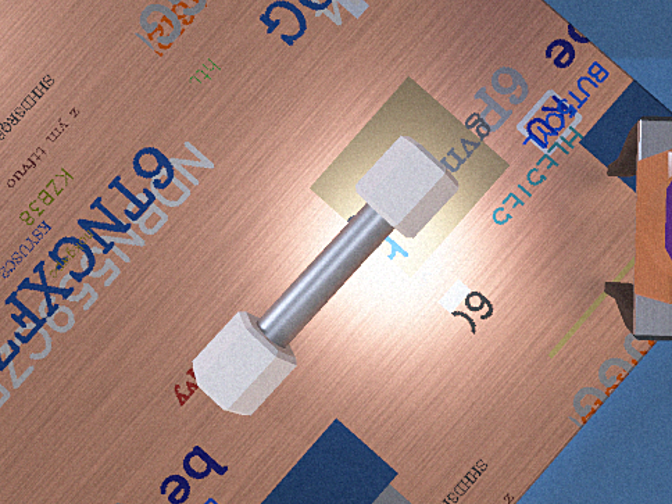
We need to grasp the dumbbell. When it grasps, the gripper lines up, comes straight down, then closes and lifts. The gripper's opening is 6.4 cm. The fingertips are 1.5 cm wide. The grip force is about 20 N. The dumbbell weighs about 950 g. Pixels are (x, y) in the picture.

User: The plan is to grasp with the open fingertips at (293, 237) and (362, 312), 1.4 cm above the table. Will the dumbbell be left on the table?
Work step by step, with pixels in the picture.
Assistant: Way in: clear.
The fingers overlap it by 1.9 cm from their tips.
Width at the pads: 2.4 cm
Once gripped, the pads press on it about 5° from head-on.
Weight: about 950 g
Center of mass: (326, 274), 0.1 cm horizontally from the middle of where it's gripped
The pads can hold that.
Answer: No.
